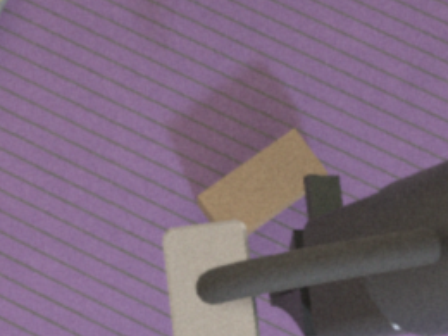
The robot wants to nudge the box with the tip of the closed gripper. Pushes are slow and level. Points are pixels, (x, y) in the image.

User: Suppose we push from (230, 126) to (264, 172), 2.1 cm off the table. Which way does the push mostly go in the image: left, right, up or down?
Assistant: down

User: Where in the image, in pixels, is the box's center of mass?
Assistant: (261, 189)

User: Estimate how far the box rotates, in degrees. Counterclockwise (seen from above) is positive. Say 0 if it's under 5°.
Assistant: -22
